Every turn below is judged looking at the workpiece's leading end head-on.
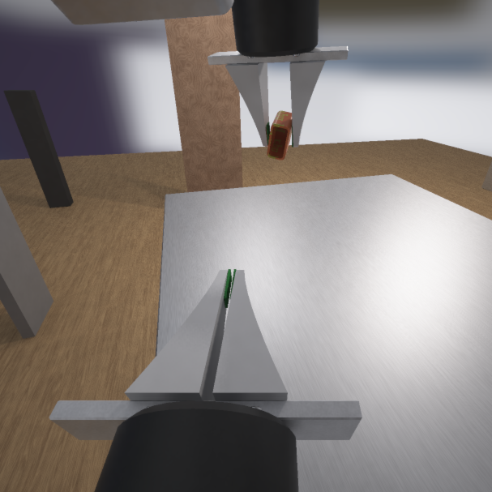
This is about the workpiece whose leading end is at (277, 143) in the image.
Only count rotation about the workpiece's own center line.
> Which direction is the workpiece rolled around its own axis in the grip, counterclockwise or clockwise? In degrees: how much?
Clockwise, 13°
